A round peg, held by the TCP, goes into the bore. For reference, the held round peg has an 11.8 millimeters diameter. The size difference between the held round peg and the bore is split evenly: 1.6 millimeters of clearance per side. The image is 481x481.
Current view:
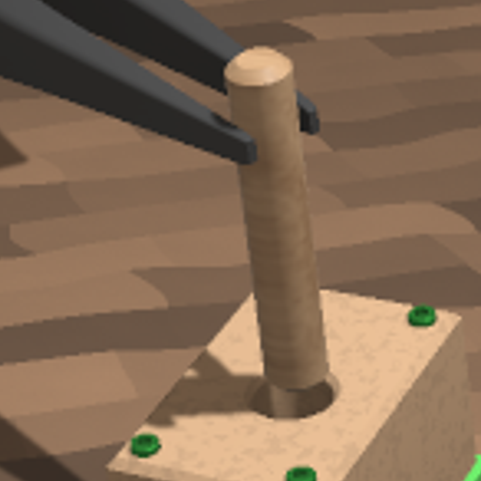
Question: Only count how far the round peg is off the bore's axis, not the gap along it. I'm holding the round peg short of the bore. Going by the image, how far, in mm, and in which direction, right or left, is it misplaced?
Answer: 1.2 mm, right
